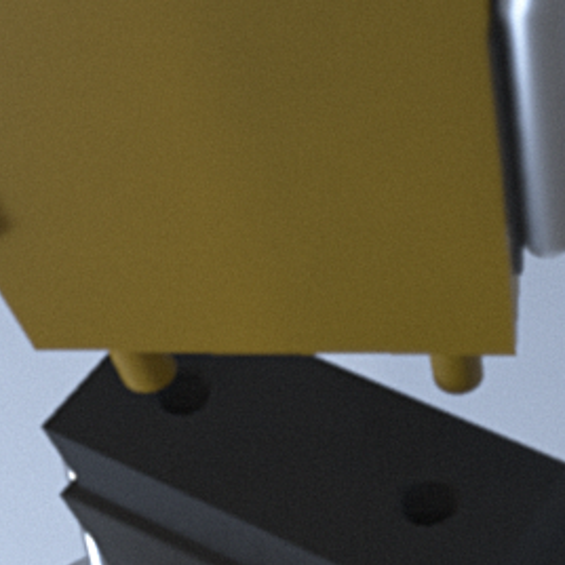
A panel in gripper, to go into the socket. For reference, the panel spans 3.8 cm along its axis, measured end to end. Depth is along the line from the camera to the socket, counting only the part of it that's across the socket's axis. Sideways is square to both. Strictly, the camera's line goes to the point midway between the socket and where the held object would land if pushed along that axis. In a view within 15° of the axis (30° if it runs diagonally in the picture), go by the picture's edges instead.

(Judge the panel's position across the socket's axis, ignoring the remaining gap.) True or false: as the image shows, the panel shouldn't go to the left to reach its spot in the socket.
False

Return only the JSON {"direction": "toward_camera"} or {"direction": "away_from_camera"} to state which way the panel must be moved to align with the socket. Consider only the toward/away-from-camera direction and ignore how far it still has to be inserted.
{"direction": "toward_camera"}

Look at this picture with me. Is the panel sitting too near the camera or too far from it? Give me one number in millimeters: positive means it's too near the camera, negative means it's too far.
-1.9 mm

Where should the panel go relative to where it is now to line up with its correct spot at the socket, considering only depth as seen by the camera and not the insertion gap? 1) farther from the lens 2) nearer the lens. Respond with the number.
2

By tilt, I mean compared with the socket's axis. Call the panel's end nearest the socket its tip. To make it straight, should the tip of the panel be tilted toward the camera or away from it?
The tip should be tilted 3° toward the camera.

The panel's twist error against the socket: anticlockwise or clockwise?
The twist error is anticlockwise.

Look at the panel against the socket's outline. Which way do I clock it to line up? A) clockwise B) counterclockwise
A

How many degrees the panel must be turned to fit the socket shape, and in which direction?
28° clockwise
